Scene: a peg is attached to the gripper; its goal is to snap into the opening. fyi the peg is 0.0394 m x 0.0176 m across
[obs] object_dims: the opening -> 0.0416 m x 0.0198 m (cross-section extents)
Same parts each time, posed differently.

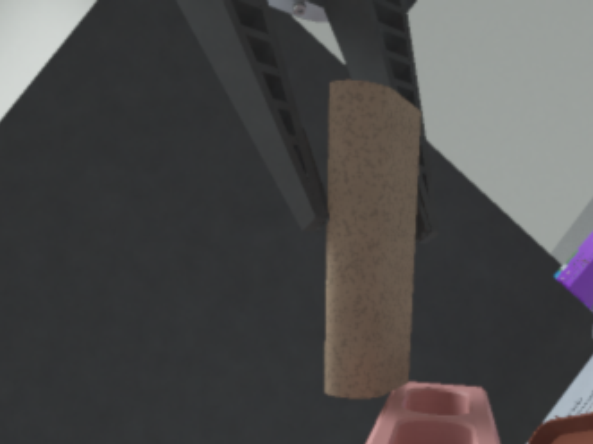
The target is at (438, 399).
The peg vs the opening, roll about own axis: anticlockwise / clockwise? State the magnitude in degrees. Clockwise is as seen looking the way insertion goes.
Clockwise, 15°
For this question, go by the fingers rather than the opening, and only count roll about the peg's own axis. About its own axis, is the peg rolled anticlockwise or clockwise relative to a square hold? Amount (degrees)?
Anticlockwise, 29°
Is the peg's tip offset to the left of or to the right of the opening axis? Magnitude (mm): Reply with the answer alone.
Left, 22 mm
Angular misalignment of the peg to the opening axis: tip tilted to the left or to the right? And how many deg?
Right, 1°
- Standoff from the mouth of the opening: 3 mm

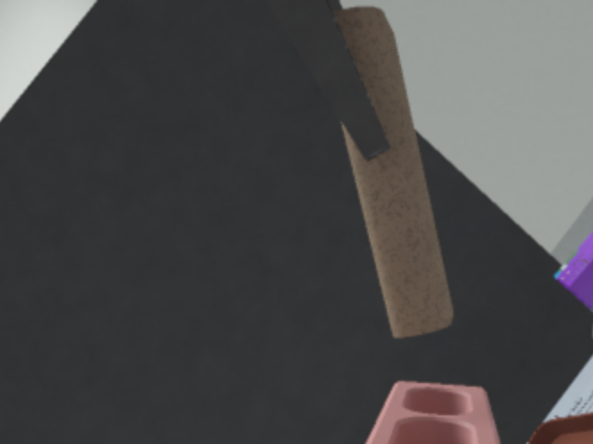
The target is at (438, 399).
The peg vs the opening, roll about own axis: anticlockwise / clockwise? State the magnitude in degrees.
Clockwise, 3°
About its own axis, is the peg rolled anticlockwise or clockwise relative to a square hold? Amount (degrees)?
Clockwise, 1°
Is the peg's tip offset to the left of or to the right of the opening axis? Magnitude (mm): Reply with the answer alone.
Left, 6 mm
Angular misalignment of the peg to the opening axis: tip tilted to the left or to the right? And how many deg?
Right, 16°
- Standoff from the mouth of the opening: 24 mm

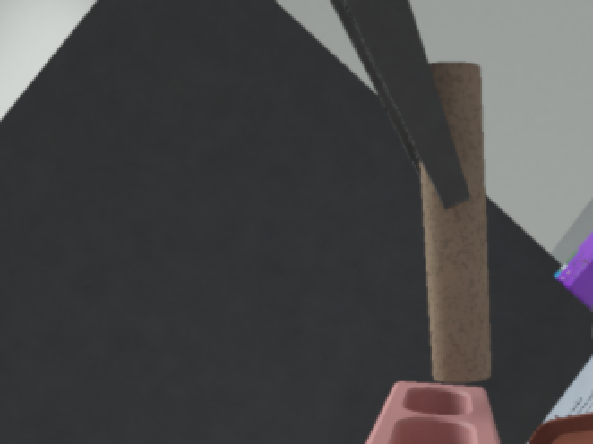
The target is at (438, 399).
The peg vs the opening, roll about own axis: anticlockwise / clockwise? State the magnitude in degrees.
Anticlockwise, 1°
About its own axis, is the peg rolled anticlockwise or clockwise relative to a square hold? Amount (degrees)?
0°
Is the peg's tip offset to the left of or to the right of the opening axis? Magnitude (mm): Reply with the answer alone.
Right, 7 mm
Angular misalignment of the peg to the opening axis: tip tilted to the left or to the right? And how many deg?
Right, 7°
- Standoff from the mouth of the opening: 11 mm

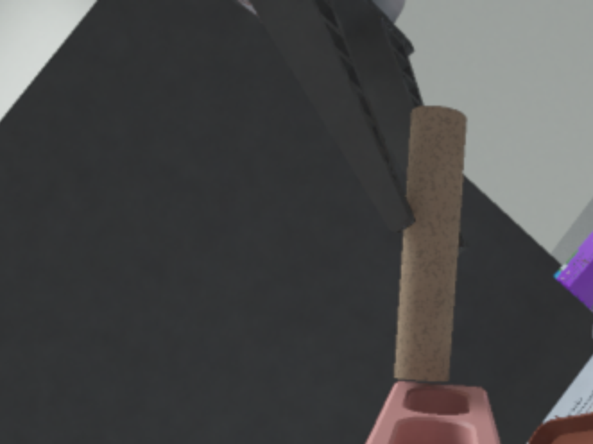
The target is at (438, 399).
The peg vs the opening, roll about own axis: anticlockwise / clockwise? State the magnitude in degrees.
Anticlockwise, 1°
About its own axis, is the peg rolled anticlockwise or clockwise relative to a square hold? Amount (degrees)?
Anticlockwise, 26°
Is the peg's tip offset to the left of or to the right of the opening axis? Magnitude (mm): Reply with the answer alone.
Left, 6 mm
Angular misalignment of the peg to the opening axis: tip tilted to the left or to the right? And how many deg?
0°
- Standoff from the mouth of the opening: 4 mm

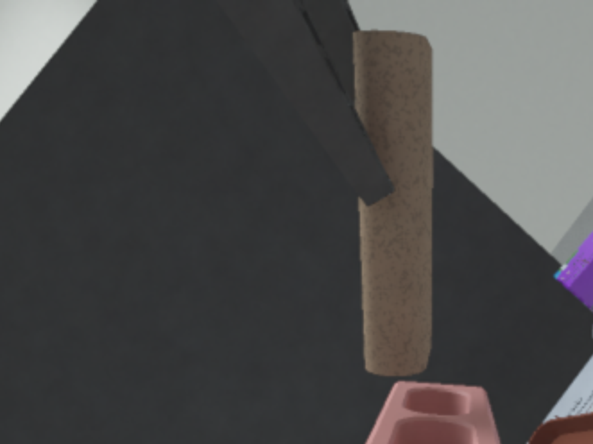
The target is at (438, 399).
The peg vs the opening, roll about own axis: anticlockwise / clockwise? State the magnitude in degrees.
Clockwise, 2°
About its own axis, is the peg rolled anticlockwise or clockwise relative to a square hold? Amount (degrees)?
Anticlockwise, 4°
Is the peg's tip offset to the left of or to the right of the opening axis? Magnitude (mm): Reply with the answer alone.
Left, 13 mm
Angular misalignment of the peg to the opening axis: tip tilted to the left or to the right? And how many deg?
Right, 3°
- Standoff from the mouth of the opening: 14 mm

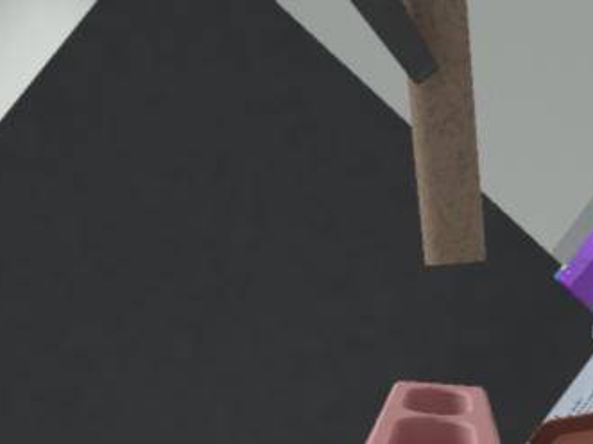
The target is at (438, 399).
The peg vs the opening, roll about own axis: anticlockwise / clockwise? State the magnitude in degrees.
Clockwise, 1°
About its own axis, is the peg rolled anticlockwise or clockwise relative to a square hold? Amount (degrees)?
Anticlockwise, 9°
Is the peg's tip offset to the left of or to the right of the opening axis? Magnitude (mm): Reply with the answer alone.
Right, 3 mm
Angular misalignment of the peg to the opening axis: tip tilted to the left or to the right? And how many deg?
Right, 9°
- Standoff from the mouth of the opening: 44 mm

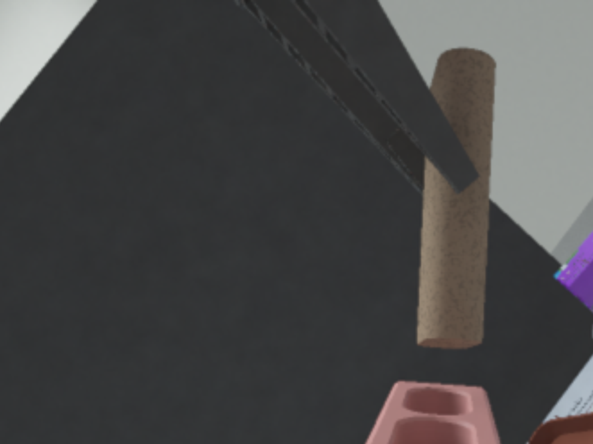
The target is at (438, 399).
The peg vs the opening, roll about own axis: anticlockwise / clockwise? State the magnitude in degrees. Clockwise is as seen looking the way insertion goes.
Anticlockwise, 8°
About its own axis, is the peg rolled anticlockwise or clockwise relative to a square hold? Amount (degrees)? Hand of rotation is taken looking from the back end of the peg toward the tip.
0°
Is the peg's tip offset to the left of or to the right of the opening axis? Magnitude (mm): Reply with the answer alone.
Right, 2 mm
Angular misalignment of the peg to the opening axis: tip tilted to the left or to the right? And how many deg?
Right, 1°
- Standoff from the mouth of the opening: 18 mm
